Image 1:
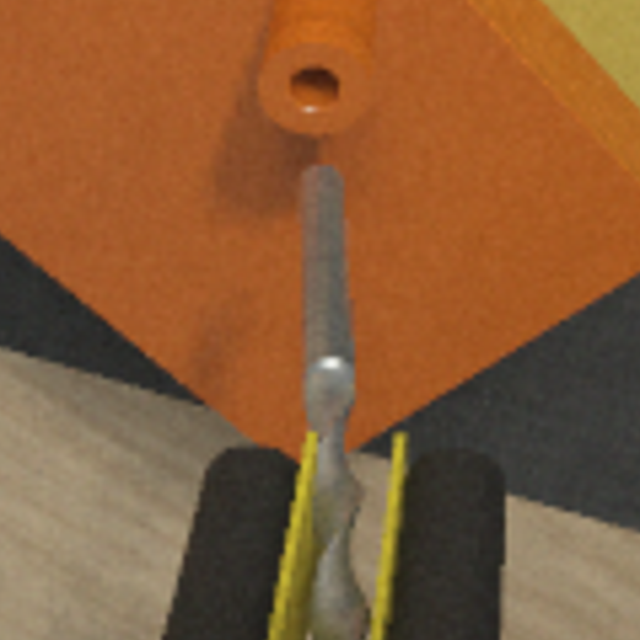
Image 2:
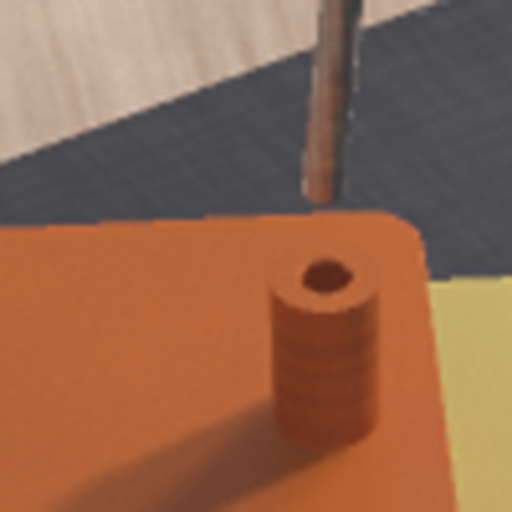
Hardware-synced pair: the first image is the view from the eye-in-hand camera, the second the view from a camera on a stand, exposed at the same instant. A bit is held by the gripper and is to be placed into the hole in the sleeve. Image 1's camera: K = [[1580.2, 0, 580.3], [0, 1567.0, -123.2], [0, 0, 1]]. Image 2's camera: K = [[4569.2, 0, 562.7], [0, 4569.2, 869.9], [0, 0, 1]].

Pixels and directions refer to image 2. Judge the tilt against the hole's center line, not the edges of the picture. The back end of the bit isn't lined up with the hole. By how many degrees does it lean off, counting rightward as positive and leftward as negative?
+5°
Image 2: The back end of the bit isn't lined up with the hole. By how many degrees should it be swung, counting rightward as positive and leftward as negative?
-5°
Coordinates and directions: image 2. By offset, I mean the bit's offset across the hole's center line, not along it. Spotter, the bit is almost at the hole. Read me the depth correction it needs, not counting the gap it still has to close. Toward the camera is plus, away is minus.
-2.7 mm
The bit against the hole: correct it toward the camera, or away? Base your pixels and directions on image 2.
away
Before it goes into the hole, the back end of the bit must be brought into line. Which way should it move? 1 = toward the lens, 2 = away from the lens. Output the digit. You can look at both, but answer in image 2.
2
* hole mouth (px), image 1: [314, 89]
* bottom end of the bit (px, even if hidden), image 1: [320, 179]
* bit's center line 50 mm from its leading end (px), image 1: [339, 594]
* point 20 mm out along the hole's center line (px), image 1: [298, 207]
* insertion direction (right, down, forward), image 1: [-0.07, -0.44, 0.89]
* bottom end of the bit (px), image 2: [323, 194]
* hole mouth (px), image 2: [324, 276]
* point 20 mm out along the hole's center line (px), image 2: [321, 123]
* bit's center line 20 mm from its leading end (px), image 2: [337, 41]
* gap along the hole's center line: 12.9 mm
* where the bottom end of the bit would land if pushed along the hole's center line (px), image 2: [324, 292]
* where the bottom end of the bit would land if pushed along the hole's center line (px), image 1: [329, 106]
